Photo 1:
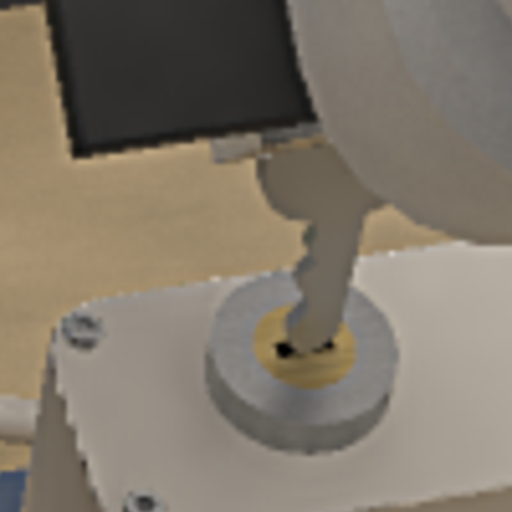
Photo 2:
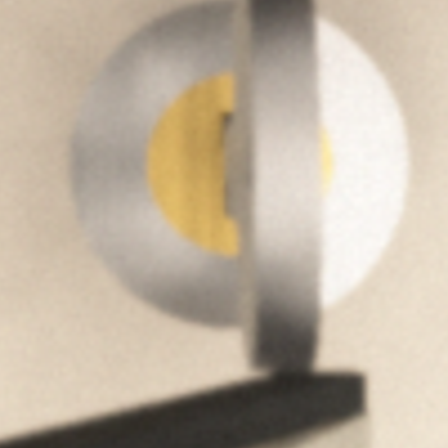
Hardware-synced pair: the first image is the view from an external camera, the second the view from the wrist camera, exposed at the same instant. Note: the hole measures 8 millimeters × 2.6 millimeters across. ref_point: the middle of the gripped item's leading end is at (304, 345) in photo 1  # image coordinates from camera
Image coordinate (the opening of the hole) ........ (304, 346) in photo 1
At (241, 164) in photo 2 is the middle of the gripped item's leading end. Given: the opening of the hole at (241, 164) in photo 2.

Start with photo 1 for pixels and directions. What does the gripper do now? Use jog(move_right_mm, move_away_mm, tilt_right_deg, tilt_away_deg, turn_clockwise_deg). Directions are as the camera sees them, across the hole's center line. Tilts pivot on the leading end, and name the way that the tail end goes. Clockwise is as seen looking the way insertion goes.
jog(0.0, 0.0, 0, 0, 0)
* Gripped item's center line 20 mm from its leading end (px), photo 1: (326, 248)
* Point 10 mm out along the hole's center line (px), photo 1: (315, 298)
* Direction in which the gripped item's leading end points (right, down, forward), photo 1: [-0.12, 0.74, 0.66]
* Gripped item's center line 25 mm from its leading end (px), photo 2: (260, 162)
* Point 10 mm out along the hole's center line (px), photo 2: (247, 164)
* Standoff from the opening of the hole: 0.2 mm
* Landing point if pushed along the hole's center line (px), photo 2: (241, 164)
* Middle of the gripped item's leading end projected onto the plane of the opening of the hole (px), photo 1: (304, 346)
